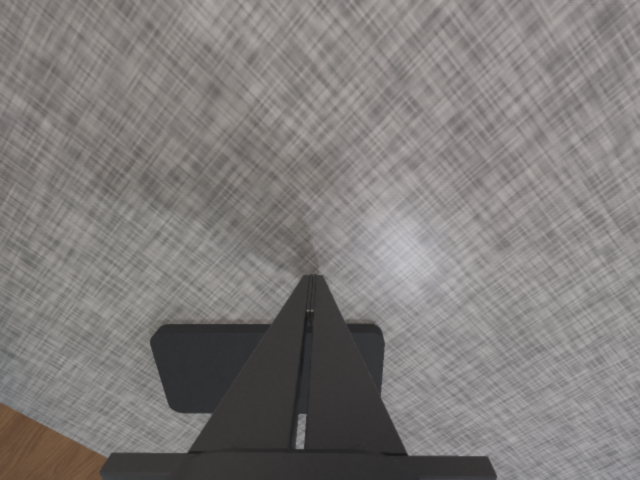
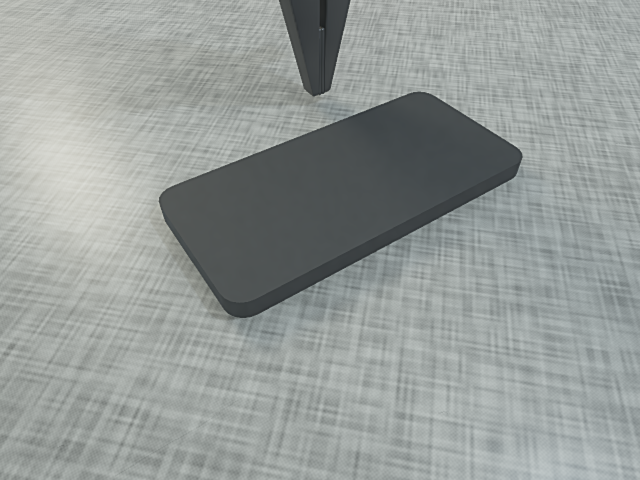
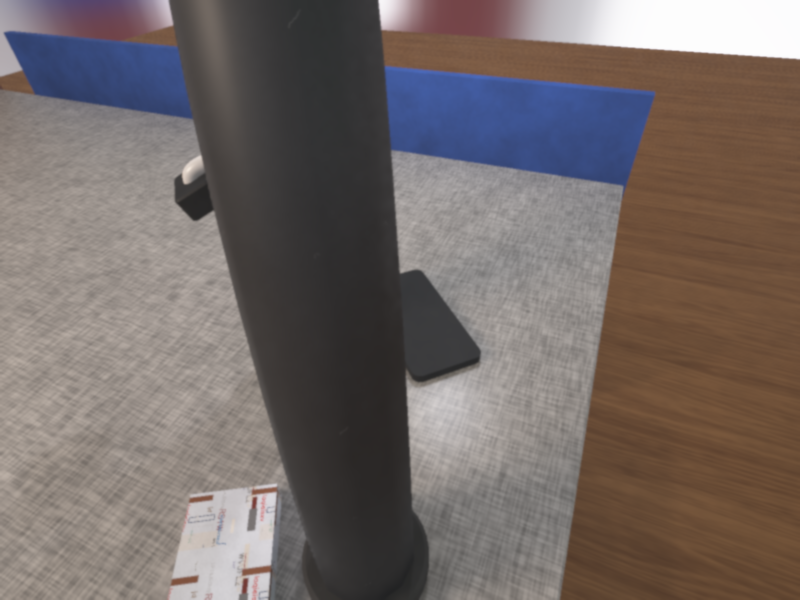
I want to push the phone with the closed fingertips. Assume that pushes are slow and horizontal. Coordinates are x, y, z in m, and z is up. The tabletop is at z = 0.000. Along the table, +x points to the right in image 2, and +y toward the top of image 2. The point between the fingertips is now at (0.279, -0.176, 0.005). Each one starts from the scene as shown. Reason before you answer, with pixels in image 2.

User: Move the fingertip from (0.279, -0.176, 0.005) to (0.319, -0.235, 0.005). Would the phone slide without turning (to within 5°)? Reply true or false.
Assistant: Center of mass: (348, 182)
Path: (317, 91) to (397, 152)
Looking along the push, its line passes 0.033 m left of the center of mass.
Pushing on the left turns it clockwise.
Answer: false

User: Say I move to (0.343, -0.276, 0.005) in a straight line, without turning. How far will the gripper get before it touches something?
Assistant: Path of the gripper's tip: (317, 91) to (460, 207)
Height above the table: 0.005 m to 0.005 m
After 0.033 m, a finger hits the phone at (345, 118).
Answer: About 0.033 m

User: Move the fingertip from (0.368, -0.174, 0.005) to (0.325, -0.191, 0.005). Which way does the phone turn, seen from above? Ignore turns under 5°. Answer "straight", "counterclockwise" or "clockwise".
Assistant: Center of mass: (348, 182)
Path: (468, 88) to (399, 104)
Looking along the push, its line passes 0.050 m right of the center of mass.
Pushing on the right turns it counterclockwise.
Answer: counterclockwise

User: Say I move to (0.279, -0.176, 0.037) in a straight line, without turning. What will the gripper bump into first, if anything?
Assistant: Path of the gripper's tip: (317, 91) to (316, 38)
Height above the table: 0.005 m to 0.037 m
Nothing is in the way.
Answer: Nothing

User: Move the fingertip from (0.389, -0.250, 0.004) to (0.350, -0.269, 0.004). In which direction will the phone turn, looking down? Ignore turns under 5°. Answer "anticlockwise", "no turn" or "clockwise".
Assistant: Center of mass: (348, 182)
Path: (546, 172) to (472, 198)
Looking along the push, its line passes 0.034 m left of the center of mass.
The fingertip meets that side 81° from head-on, so it slides along it, and the force ends up near the center of mass.
Answer: no turn

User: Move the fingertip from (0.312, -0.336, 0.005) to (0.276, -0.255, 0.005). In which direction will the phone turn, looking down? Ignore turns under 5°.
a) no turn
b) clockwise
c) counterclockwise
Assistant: Center of mass: (348, 182)
Path: (407, 322) to (310, 178)
Looking along the push, its line passes 0.015 m left of the center of mass.
Pushing on the left turns it clockwise.
Answer: b

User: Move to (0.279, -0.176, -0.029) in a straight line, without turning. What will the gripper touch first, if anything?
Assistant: Path of the gripper's tip: (317, 91) to (317, 140)
Height above the table: 0.005 m to -0.029 m
After 0.006 m, a finger hits the table at (313, 96).
Answer: The table

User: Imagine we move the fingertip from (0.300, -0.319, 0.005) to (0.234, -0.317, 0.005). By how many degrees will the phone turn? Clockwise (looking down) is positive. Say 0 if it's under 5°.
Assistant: Center of mass: (348, 182)
Path: (369, 285) to (197, 281)
Looking along the push, its line passes 0.061 m left of the center of mass.
Pushing on the left turns it clockwise.
Answer: 14
